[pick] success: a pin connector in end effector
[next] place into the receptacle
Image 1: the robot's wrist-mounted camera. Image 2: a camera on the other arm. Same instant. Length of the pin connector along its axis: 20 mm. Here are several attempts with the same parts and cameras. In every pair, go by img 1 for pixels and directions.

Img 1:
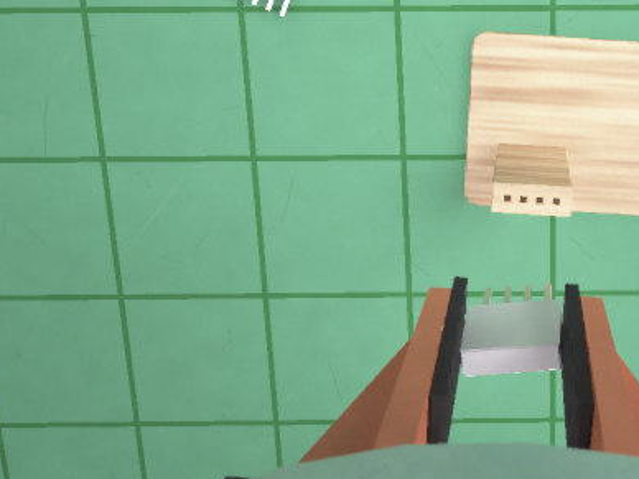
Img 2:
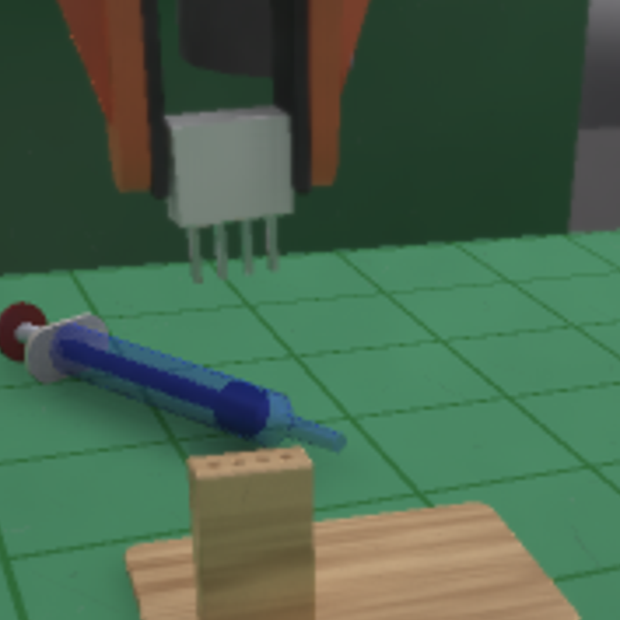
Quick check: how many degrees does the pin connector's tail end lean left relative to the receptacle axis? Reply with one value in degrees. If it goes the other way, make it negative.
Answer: 2

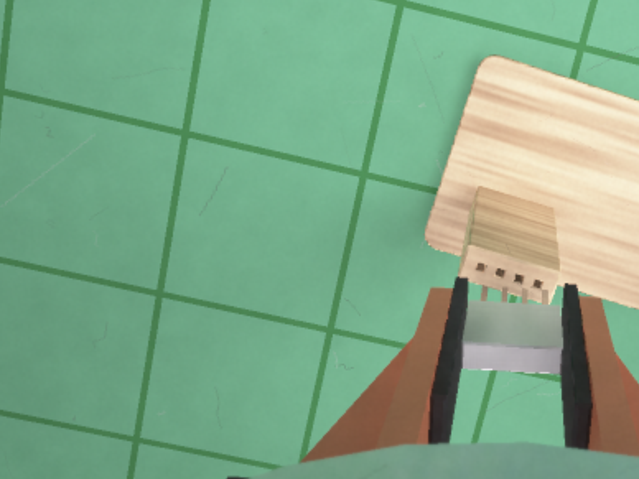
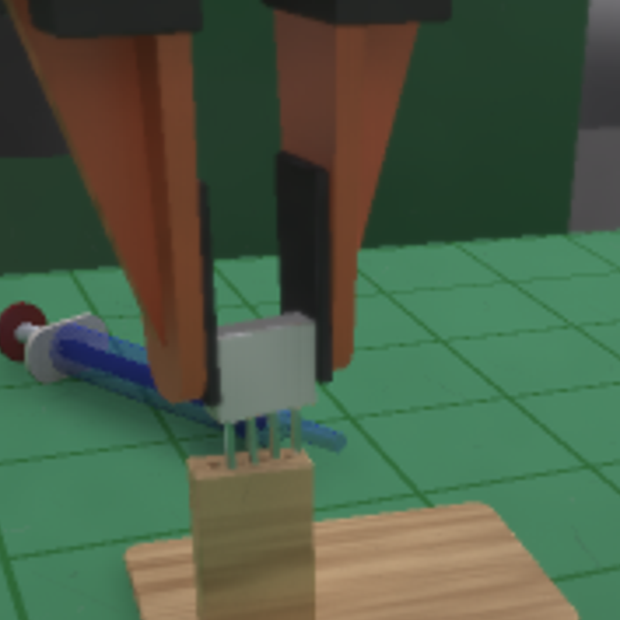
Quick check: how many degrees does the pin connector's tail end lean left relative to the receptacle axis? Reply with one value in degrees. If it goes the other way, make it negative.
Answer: 1

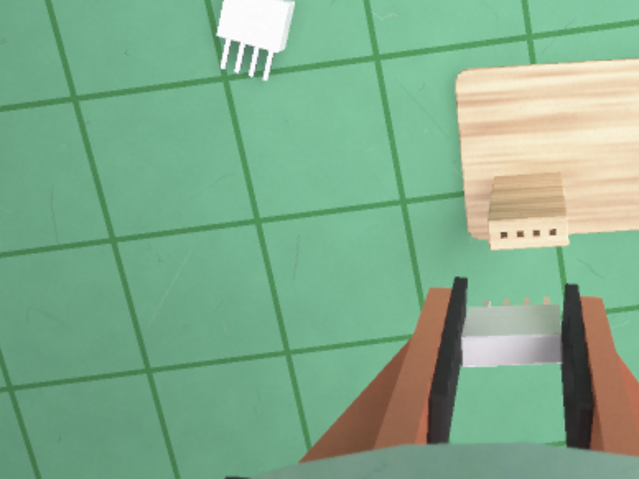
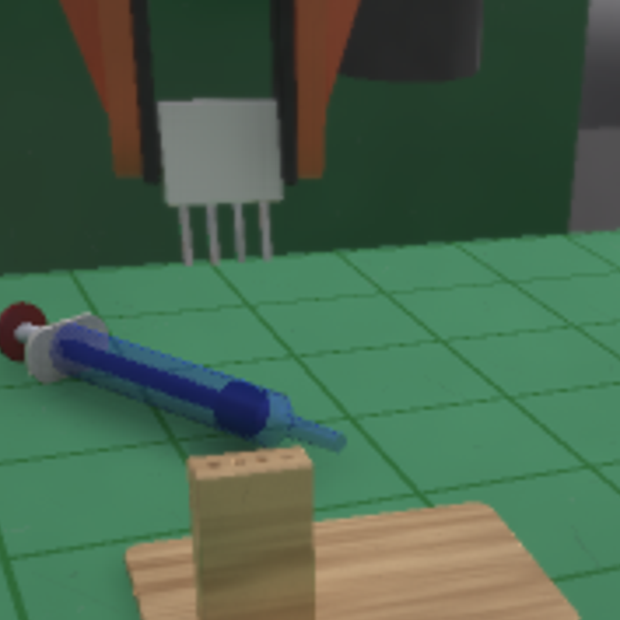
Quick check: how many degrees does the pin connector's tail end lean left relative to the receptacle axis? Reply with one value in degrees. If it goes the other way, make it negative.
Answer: 1

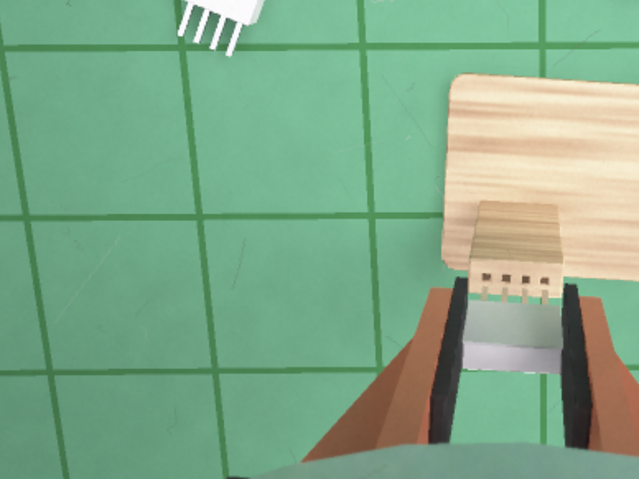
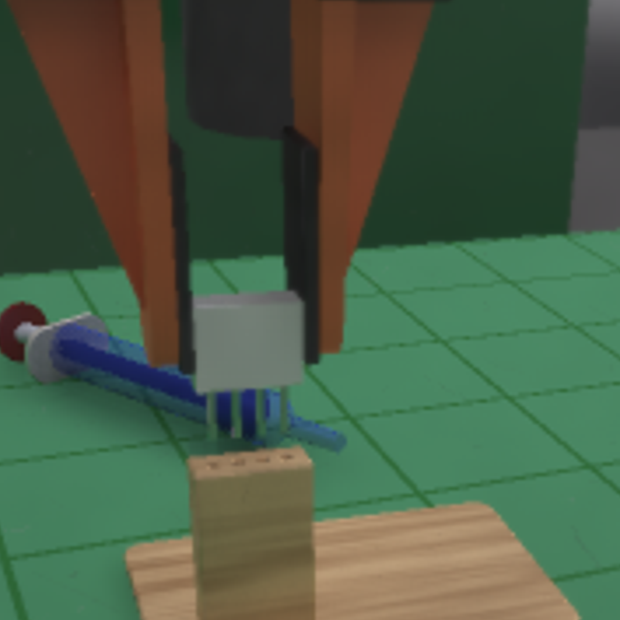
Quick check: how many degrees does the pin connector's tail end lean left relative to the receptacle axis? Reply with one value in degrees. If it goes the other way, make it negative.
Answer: 0
